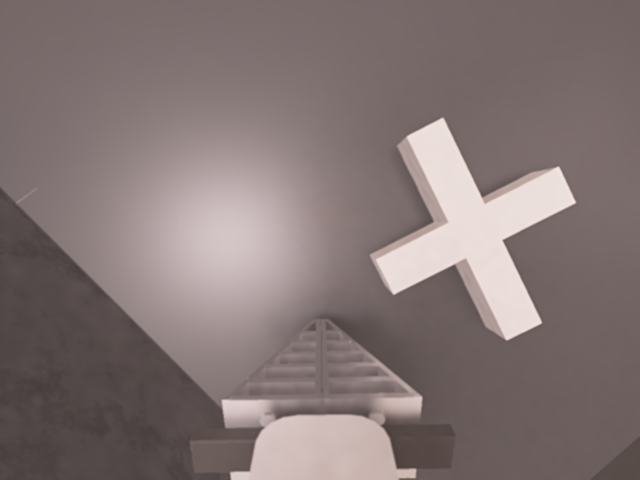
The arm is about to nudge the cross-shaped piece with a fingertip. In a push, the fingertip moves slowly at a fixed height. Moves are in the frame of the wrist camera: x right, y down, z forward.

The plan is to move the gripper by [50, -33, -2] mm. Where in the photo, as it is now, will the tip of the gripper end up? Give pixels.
[417, 266]

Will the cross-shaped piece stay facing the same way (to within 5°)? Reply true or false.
true
